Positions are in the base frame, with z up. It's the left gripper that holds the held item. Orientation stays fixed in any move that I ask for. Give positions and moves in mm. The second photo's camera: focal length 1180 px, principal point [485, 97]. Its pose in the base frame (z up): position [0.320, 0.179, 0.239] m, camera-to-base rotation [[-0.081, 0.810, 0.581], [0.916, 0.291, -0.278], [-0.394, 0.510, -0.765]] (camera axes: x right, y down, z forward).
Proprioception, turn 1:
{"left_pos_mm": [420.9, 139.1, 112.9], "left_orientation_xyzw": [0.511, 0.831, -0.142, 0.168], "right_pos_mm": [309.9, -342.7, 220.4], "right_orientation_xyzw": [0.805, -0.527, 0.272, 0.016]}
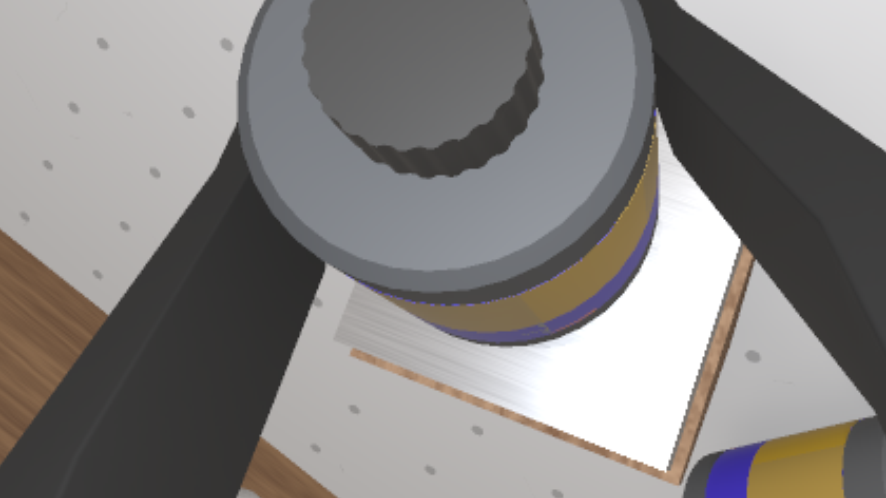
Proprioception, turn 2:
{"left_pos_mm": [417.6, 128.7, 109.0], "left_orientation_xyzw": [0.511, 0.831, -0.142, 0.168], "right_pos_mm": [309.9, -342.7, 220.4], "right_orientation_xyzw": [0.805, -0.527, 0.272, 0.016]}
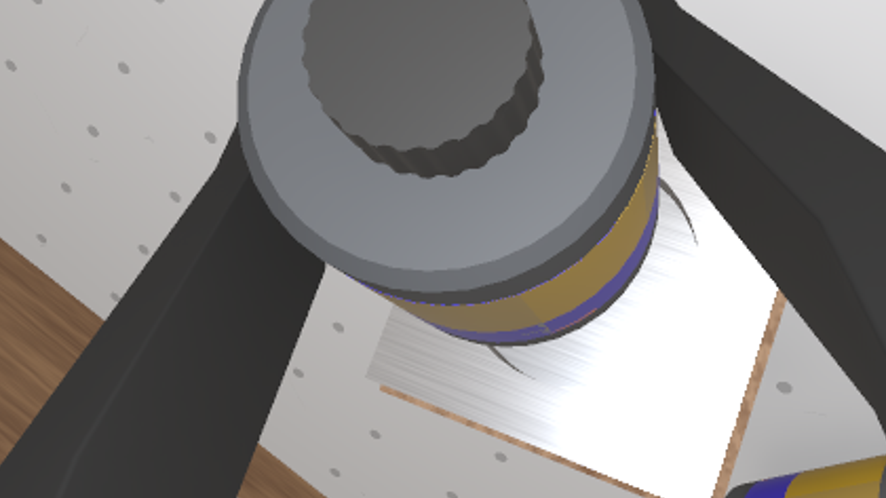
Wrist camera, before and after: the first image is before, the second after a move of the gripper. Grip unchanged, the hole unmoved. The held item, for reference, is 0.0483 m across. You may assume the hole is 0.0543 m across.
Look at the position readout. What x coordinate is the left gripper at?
417.6
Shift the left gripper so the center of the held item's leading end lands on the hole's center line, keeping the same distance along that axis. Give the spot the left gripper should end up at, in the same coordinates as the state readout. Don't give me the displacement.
[416.6, 129.7, 107.8]
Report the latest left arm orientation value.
[0.511, 0.831, -0.142, 0.168]
